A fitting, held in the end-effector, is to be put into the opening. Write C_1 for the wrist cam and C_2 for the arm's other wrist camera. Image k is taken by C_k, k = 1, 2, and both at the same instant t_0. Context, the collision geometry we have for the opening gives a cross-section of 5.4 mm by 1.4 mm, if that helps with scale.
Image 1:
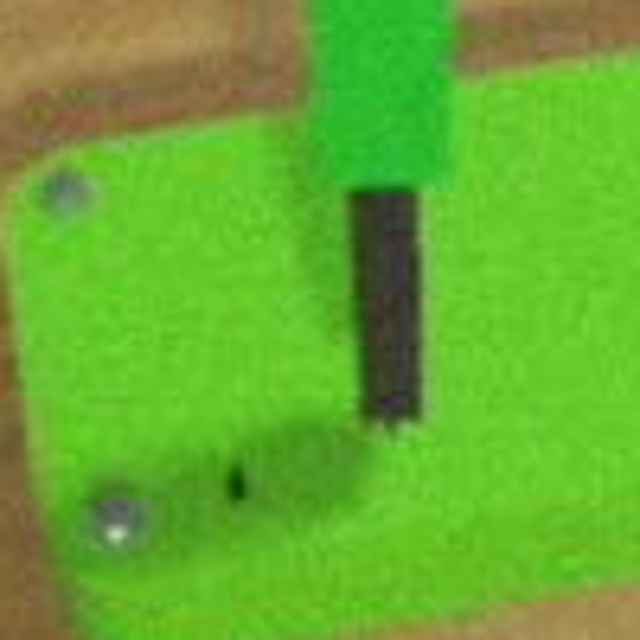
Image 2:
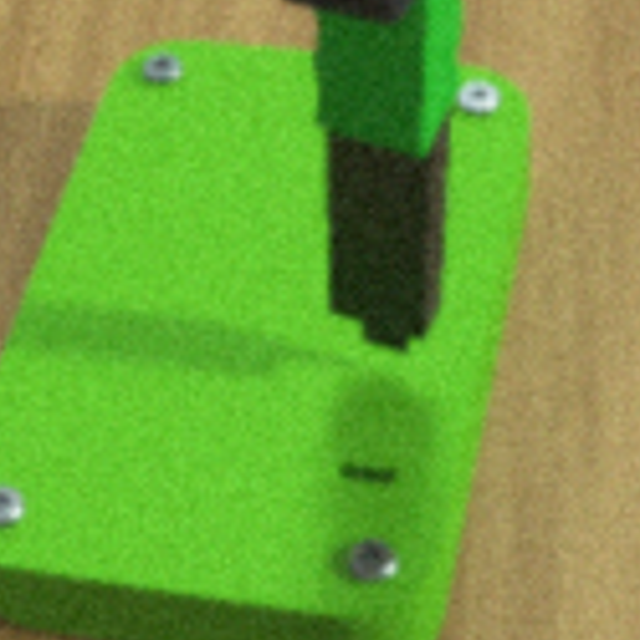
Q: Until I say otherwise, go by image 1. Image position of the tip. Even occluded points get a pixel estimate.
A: (391, 414)
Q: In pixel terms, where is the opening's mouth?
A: (233, 471)
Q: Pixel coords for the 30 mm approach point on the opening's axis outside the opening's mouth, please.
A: (190, 192)
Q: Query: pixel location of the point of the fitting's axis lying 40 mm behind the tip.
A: (377, 36)
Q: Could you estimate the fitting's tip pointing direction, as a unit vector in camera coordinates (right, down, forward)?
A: [0.04, 0.54, 0.84]
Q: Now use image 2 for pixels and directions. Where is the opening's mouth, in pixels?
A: (364, 472)
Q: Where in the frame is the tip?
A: (385, 345)
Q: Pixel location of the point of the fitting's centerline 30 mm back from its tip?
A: (388, 117)
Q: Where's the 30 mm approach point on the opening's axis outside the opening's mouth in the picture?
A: (339, 256)
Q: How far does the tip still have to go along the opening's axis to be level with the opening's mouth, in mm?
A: 2.9 mm
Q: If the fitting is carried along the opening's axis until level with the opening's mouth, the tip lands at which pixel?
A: (386, 364)
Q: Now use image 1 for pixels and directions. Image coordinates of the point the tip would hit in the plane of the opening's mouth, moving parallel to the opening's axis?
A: (393, 438)
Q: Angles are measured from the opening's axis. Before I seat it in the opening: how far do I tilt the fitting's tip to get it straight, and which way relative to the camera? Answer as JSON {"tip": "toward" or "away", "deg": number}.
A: {"tip": "toward", "deg": 3}
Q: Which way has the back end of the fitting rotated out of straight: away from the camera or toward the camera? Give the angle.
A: Toward the camera, 3°
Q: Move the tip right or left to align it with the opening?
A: Left
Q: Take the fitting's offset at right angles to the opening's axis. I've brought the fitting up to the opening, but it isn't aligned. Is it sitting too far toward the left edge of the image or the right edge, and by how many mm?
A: The right edge, 12.1 mm
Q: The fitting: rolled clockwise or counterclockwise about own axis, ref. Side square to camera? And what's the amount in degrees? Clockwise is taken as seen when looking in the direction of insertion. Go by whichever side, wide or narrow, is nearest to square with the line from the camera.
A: Hard to tell from this view: probably between 23° clockwise and 7° counterclockwise. A closer look or another angle would help.
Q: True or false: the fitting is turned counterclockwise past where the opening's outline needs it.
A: False
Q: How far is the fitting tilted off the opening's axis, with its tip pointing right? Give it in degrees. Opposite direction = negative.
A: -1
